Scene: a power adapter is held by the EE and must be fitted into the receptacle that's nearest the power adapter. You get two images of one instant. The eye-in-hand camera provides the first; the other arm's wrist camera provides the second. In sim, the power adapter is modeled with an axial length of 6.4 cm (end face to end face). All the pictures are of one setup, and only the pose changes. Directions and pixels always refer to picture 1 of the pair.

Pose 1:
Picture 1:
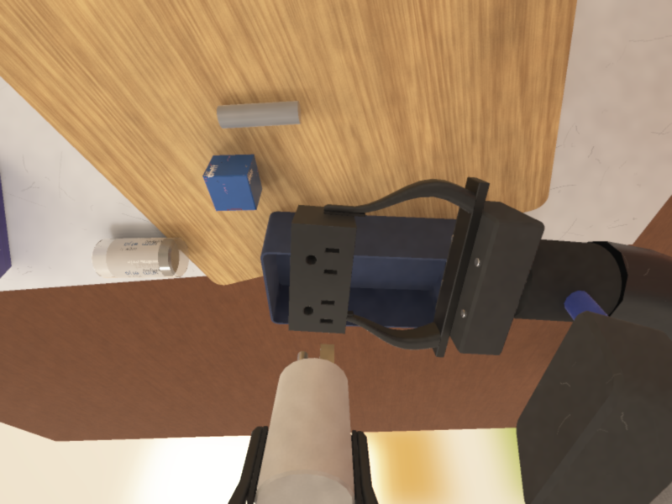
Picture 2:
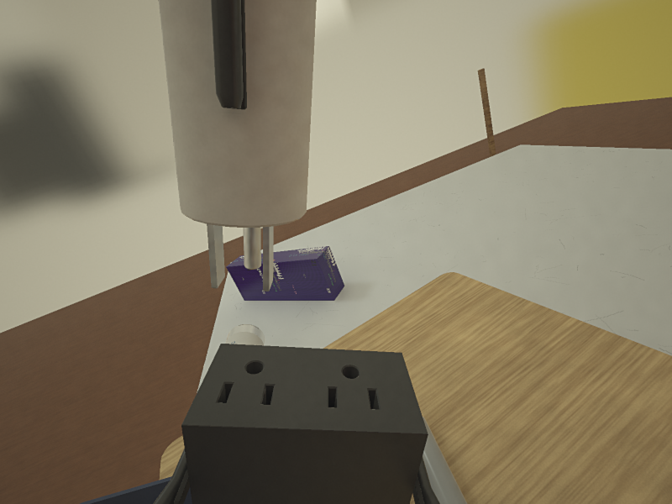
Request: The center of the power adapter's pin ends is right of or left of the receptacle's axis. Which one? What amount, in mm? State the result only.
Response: 0 mm
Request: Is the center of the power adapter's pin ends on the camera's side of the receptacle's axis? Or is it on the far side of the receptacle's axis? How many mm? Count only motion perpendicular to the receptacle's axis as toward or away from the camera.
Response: 0 mm
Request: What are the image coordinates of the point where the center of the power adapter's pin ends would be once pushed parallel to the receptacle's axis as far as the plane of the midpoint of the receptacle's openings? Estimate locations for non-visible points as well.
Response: (318, 311)

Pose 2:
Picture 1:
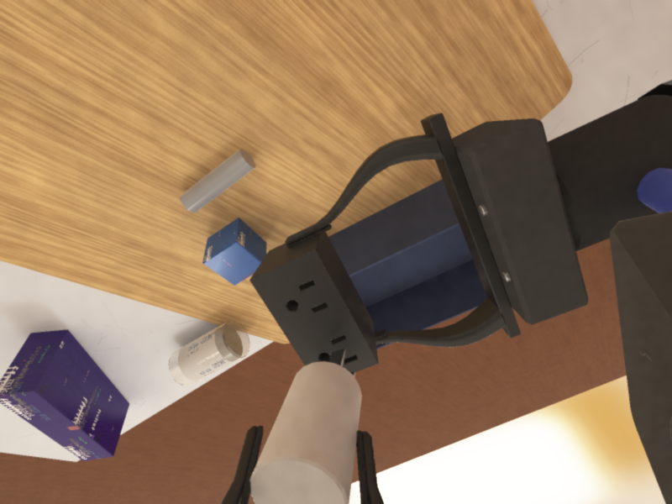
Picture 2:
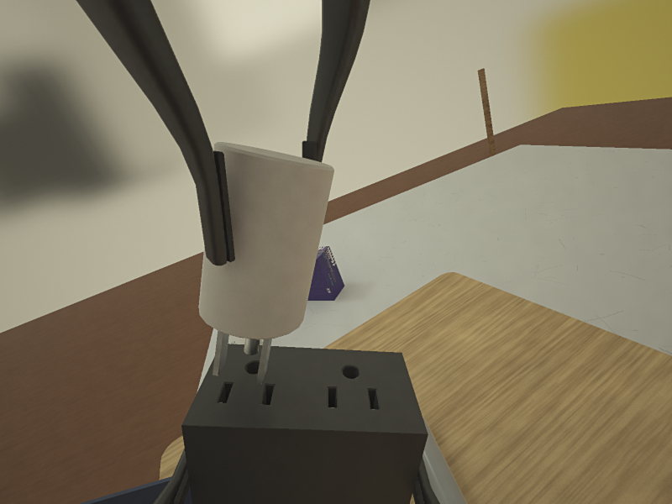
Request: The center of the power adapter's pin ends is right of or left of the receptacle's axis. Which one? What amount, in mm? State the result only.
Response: 0 mm
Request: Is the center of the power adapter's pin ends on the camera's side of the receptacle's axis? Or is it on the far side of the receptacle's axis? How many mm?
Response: 2 mm to the far side
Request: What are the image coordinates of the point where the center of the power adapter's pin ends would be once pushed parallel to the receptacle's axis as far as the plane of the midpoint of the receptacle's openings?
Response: (334, 357)

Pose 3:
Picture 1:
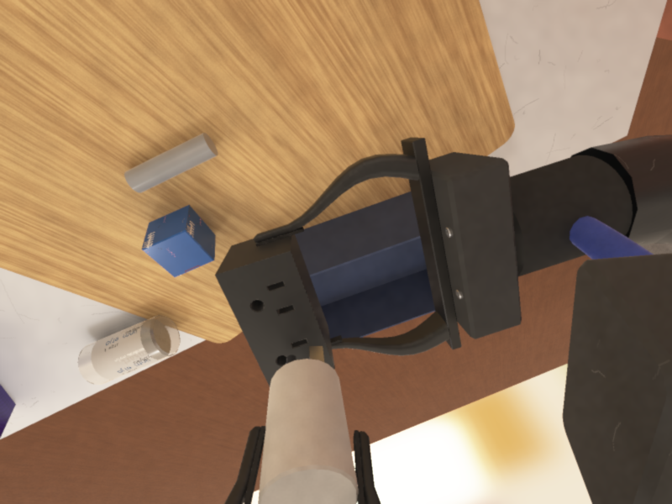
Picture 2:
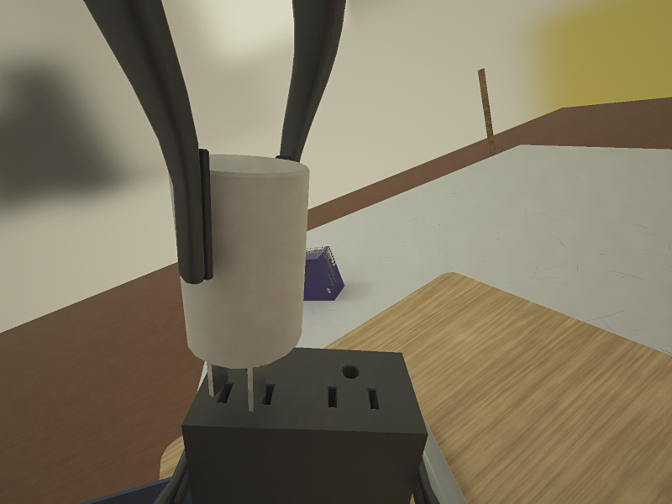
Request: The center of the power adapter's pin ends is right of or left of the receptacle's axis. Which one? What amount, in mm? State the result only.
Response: 5 mm right
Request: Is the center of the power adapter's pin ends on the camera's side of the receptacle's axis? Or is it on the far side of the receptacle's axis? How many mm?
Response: 2 mm to the camera's side
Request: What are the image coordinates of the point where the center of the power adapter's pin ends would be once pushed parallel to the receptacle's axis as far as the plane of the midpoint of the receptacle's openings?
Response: (303, 352)
